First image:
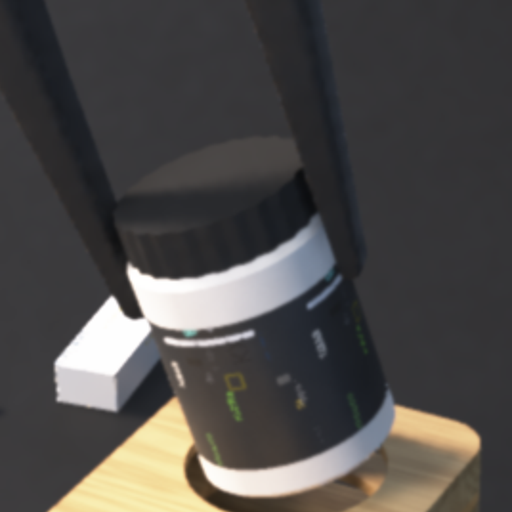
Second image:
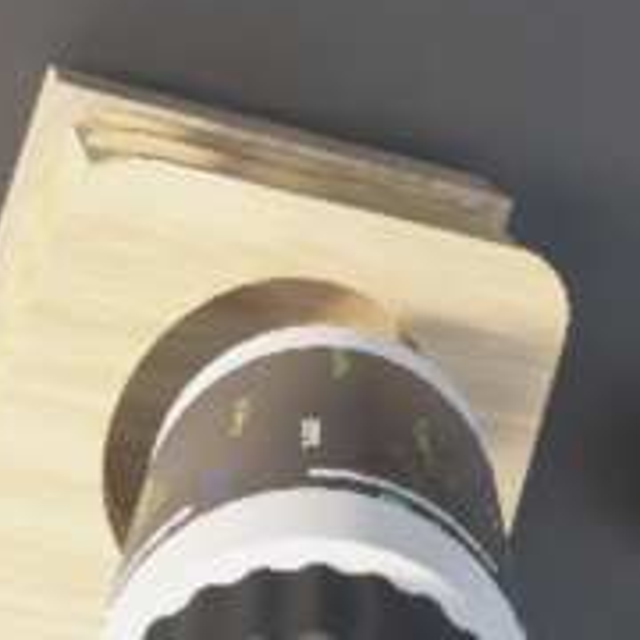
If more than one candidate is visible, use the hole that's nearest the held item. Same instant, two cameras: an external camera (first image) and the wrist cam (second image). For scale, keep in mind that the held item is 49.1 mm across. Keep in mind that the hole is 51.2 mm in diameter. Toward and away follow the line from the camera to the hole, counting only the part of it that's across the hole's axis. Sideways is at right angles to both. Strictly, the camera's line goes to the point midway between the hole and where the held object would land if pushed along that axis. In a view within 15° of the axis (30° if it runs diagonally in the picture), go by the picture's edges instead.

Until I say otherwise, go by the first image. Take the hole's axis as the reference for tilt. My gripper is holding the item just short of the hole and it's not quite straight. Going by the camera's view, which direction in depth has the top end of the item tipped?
Away from the camera
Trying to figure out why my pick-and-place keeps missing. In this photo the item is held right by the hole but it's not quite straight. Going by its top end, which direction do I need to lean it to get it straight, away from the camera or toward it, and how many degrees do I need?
Toward the camera, 3°
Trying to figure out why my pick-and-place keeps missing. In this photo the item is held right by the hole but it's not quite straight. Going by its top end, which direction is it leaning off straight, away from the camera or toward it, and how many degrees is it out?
Away from the camera, 3°
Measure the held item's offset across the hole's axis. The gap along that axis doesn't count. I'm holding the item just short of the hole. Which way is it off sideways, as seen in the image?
Right.
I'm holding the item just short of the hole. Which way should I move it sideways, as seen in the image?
Left.
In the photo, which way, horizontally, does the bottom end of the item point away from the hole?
Right
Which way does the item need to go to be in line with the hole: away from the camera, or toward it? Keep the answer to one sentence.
It needs to go away from the camera.
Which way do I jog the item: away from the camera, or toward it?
away
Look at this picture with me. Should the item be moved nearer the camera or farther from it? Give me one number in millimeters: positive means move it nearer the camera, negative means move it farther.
-4 mm
